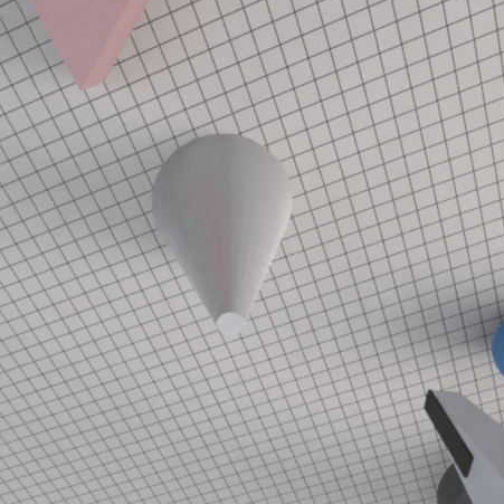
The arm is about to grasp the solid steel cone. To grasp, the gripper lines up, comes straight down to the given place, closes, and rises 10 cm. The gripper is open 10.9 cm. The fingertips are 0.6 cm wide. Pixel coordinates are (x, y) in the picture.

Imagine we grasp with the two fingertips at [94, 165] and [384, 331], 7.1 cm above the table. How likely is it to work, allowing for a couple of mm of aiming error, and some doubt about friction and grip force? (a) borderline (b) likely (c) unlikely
c
